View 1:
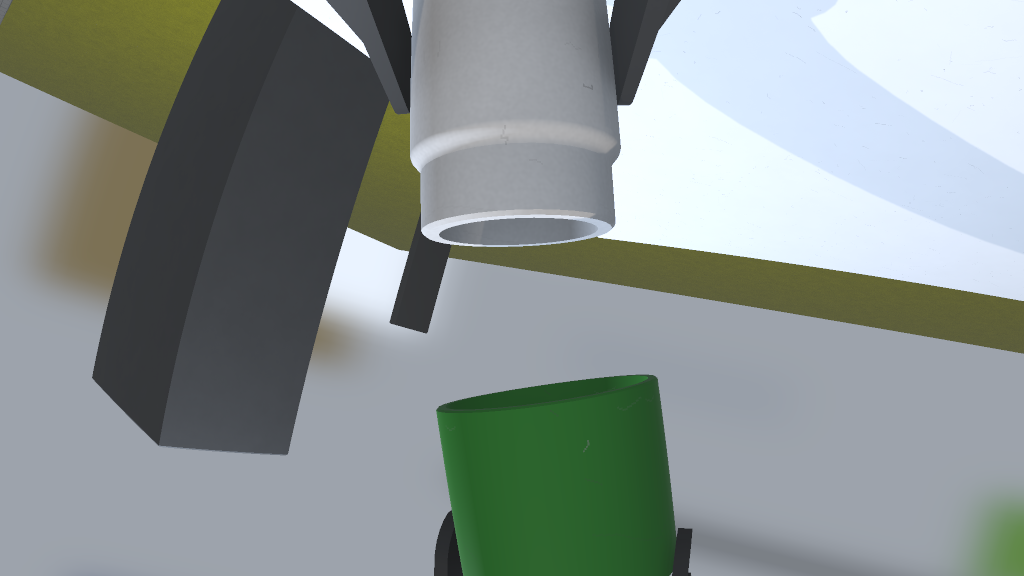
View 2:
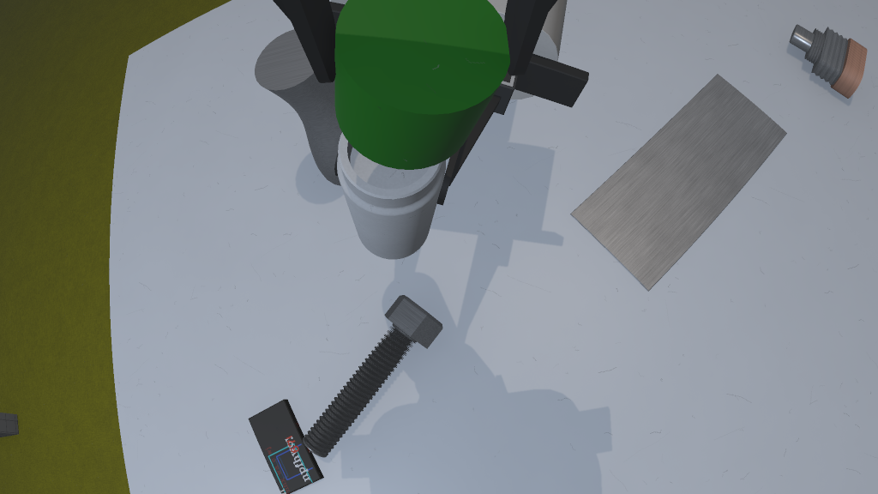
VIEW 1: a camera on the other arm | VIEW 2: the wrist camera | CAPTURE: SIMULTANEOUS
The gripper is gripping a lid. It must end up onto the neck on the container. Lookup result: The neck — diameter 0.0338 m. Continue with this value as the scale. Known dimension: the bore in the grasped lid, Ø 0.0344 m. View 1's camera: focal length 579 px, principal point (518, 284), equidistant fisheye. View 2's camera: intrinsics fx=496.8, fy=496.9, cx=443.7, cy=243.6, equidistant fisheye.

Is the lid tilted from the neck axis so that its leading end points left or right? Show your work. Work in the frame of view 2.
Leading end at (405, 104)
30 mm back along its center line: (424, 41)
If it were straight, that would be at (408, 40)
The difference has a component of 15.2 px right
At about 4.72 px/mm, that's 15.2 / 4.72 = 3.2 mm
Its rear end leans asin(3.2 / 30) = 6° that way, so its leading end points left
Final answer: Left
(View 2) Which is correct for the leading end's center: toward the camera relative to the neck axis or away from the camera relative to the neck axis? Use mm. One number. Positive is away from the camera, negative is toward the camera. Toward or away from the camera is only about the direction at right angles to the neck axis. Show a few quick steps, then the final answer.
View 2: leading end at (405, 104), neck at (390, 147)
View 1: leading end at (546, 391), neck at (518, 233)
Let g be the gap along the axis, d the offset away from view 2's camera, and s the offset to the right in view 2
s ≈ 4.1 mm
In view 2 it looks 11.4 mm out along the axis: 0.38 g + 0.92 d - 0.03 s = 11.4
In view 1 it looks 26.7 mm out along the axis: 0.99 g - 0.16 d - 0.05 s = 26.7
Solving: g = 27.4 mm, d = 1.2 mm
Final answer: +1.2
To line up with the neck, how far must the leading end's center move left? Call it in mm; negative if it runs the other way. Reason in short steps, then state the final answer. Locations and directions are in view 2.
Leading end at (405, 104), neck at (390, 147)
Gap along the axis ≈ 27.5 mm
Pushed straight on, it lands at (403, 144)
Its miss has a component of 13.0 px right
Scale that way ≈ 3.16 px/mm
Offset = 13.0 / 3.16 = 4.1 mm
Final answer: +4.1
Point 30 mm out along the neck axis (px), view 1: (525, 406)
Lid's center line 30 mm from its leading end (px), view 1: (569, 557)
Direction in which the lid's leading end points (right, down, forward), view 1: [-0.14, -0.98, 0.11]
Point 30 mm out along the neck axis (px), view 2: (389, 103)
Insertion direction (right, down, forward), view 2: [-0.09, 0.20, 0.98]
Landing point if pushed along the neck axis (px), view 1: (539, 230)
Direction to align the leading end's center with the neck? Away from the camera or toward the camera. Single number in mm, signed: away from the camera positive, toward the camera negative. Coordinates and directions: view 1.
+2.1
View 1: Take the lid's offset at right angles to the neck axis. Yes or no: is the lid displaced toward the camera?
Yes
